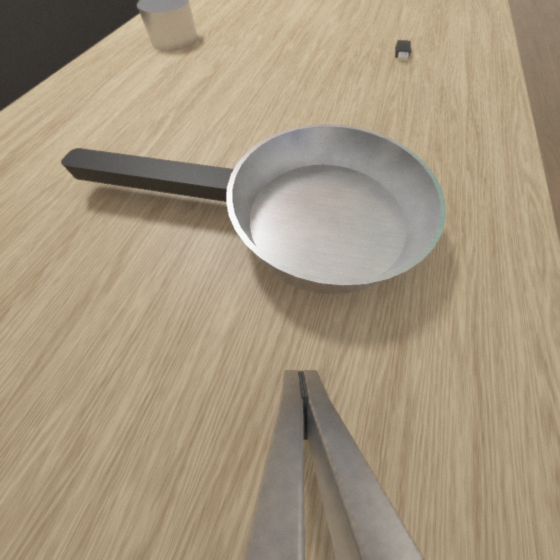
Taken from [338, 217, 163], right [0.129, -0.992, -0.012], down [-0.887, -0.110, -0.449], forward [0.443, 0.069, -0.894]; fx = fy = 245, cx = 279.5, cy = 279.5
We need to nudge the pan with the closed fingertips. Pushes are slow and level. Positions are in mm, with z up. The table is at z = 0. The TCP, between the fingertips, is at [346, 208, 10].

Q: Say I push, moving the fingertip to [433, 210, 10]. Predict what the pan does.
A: It slides along with almost no turn.
